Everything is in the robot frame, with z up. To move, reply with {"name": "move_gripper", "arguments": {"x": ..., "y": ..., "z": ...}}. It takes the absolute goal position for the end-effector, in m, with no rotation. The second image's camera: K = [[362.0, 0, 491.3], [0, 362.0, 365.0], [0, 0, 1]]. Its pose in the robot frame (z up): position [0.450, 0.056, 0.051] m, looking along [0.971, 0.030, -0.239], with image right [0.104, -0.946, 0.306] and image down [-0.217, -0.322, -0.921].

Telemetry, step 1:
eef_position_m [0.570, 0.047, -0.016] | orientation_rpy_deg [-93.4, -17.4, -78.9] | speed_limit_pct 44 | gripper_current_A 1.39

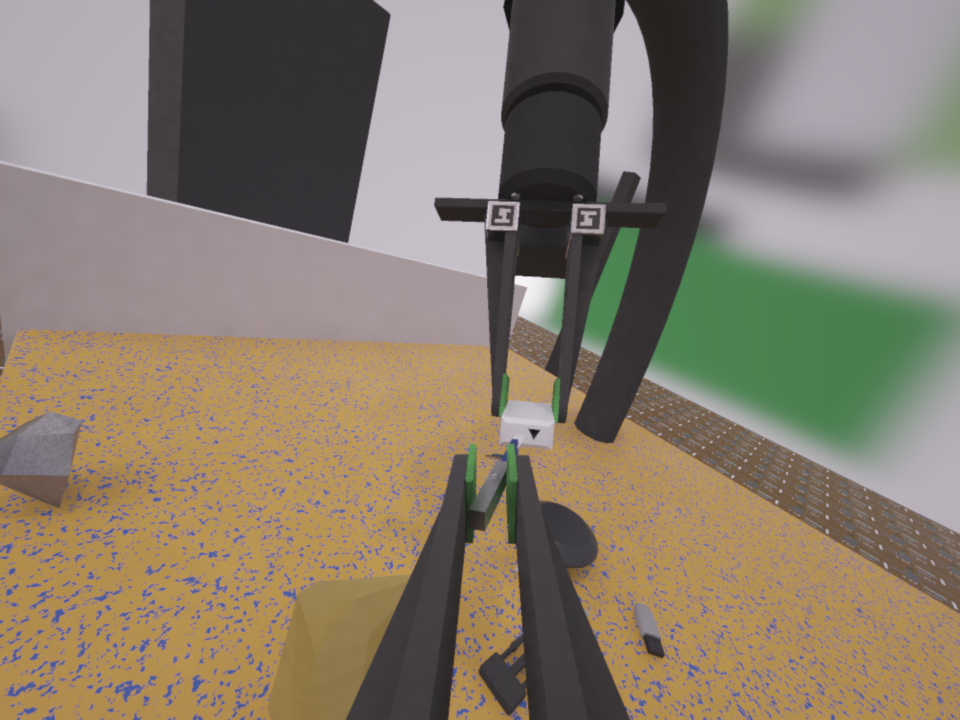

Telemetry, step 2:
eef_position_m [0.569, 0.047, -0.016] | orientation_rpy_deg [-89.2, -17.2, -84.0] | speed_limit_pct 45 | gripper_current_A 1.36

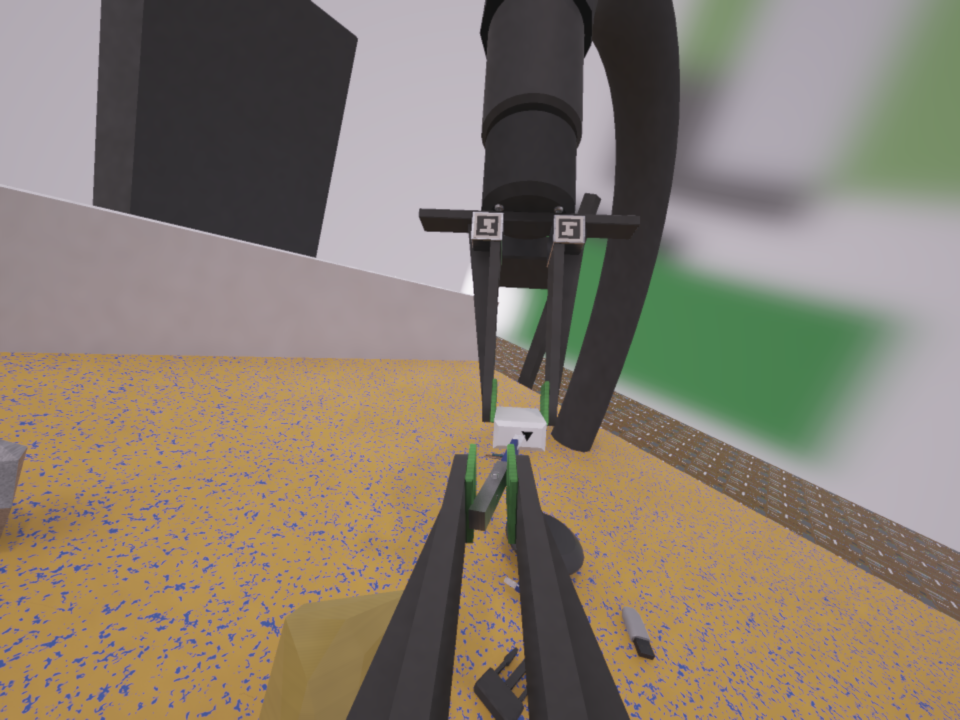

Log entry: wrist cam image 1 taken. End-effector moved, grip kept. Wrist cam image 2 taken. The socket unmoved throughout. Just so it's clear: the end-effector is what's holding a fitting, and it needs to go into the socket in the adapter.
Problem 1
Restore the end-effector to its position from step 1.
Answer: {"name": "move_gripper", "arguments": {"x": 0.570, "y": 0.047, "z": -0.016}}
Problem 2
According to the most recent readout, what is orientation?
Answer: [-89.2, -17.2, -84.0]
